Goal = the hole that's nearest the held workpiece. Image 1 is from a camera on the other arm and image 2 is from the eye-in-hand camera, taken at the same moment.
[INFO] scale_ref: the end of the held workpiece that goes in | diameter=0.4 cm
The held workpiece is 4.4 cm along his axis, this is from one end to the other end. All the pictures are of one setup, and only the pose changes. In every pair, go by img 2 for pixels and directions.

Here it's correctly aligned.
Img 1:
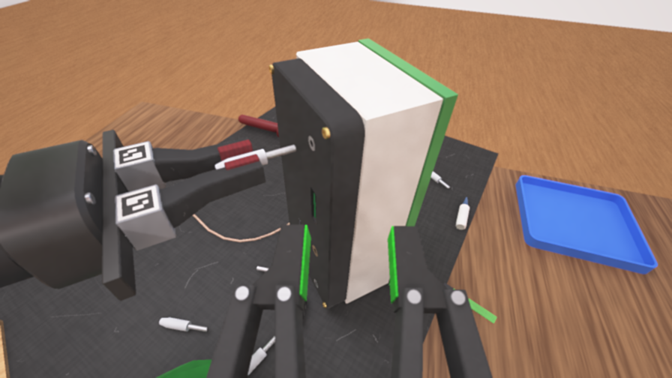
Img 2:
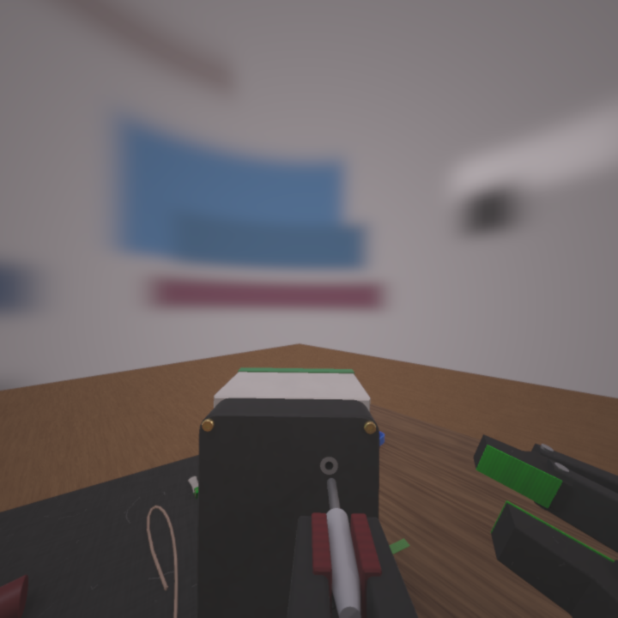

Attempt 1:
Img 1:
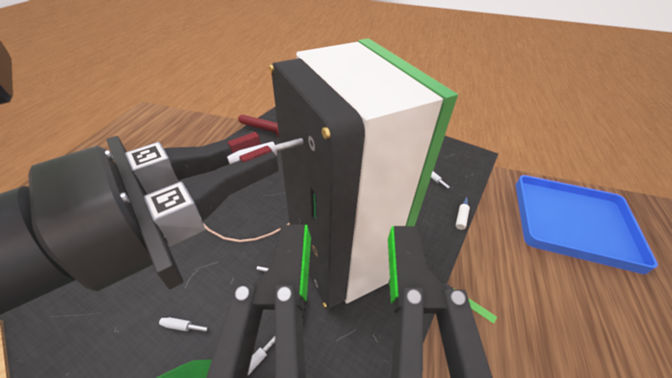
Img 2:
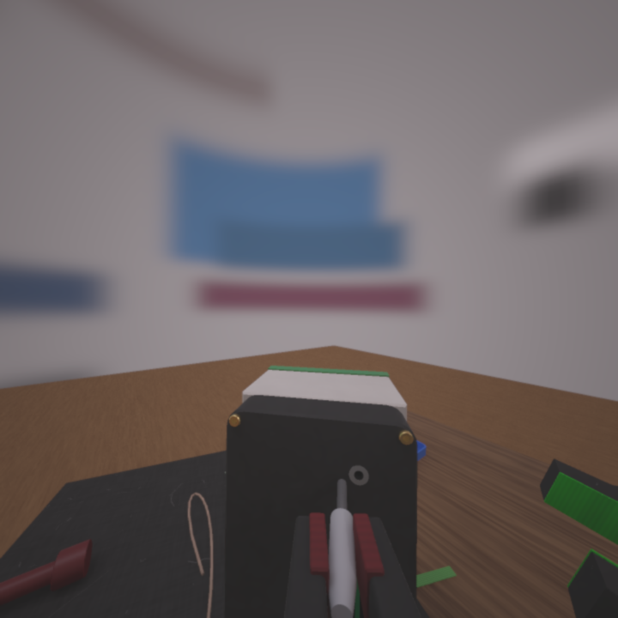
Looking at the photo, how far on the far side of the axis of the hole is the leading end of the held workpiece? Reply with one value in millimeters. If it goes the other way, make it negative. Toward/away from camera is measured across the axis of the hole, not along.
2.1

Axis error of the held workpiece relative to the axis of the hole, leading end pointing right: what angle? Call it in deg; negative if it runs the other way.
0

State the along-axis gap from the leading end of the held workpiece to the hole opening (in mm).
2.3

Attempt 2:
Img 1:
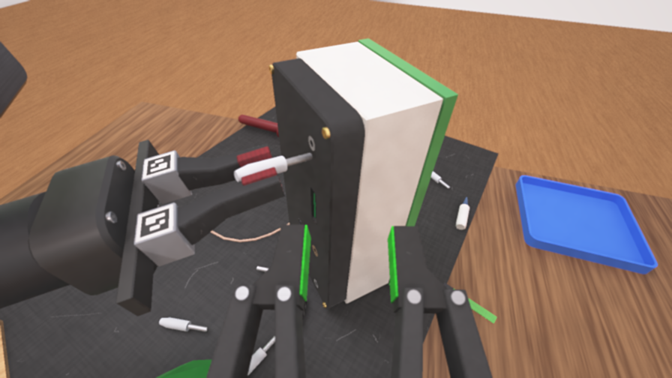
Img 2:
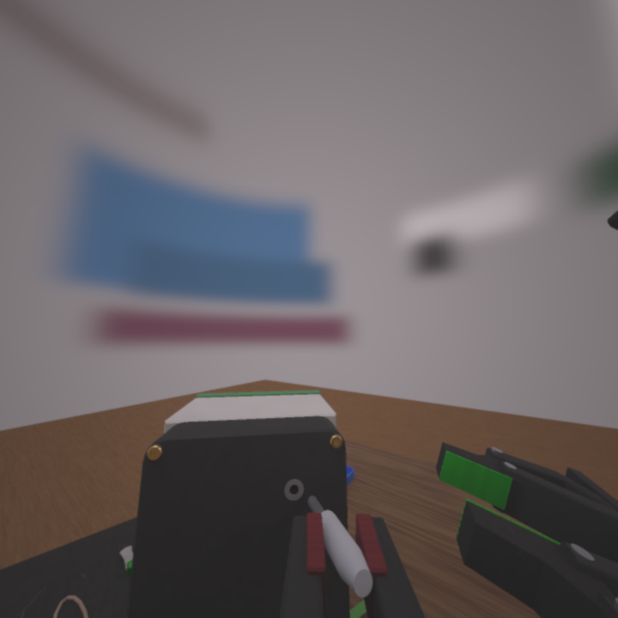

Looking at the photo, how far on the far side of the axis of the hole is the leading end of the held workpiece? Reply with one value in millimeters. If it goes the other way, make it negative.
4.2

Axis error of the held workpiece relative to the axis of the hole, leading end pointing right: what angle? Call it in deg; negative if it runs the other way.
-10

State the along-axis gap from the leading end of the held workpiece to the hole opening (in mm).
3.7
